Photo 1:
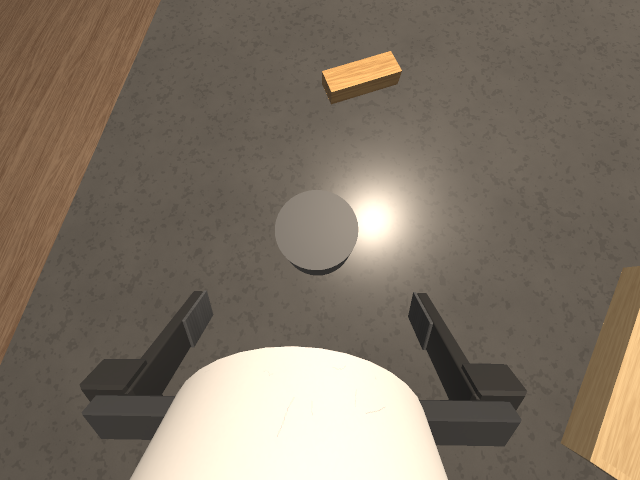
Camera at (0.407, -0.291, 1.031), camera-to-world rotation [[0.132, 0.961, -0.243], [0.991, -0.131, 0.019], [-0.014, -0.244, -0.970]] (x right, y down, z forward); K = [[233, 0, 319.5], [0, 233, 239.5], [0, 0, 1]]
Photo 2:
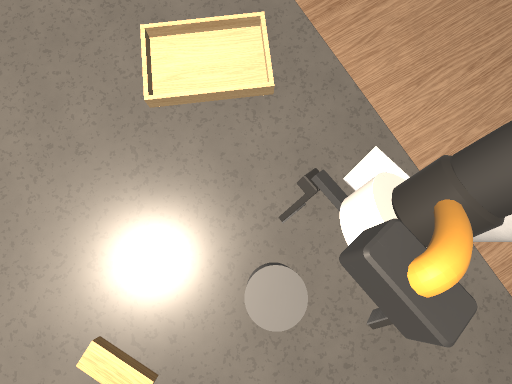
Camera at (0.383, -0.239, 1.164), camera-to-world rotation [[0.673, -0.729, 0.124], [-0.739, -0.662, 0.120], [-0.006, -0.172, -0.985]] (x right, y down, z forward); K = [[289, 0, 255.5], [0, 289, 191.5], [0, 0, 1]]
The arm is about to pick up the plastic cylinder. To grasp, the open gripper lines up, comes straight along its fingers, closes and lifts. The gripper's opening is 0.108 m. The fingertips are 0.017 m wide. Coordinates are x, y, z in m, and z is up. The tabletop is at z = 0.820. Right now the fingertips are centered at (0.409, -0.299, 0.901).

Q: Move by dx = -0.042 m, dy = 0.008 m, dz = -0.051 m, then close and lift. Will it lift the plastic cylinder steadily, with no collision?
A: Yes
